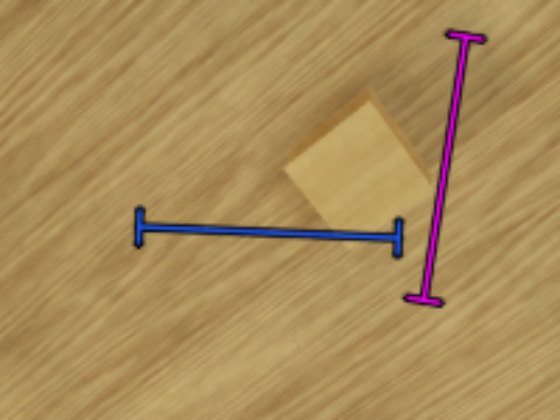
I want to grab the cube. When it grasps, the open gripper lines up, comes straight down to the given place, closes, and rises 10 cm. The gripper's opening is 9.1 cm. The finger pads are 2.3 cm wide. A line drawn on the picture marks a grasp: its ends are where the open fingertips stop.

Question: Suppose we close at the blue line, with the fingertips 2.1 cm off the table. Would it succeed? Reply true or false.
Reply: false
